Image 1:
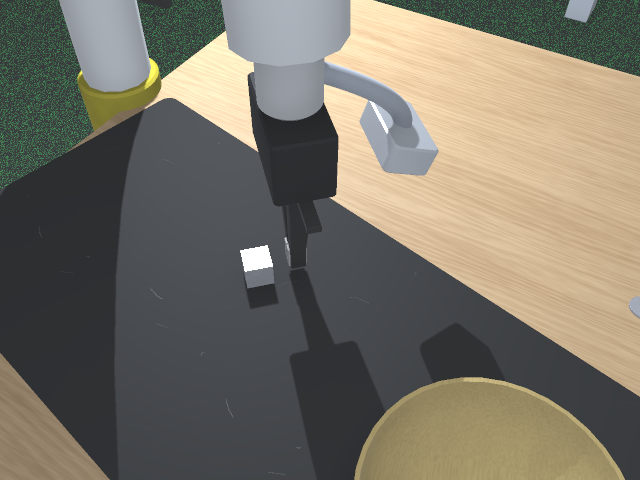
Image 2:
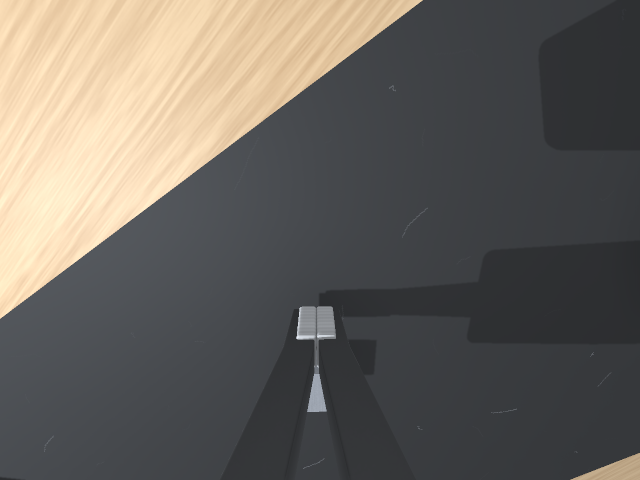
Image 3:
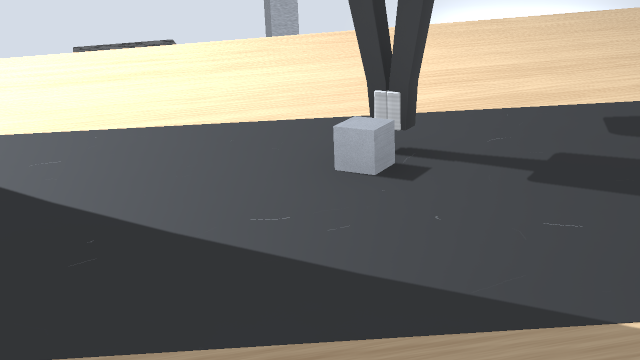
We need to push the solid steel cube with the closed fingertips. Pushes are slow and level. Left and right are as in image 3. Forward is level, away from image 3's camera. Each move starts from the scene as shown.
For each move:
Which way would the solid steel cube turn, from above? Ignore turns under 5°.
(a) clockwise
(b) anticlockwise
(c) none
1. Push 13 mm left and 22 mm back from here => c
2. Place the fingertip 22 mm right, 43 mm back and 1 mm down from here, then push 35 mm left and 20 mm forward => b
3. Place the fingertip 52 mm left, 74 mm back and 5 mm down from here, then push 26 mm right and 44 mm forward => a
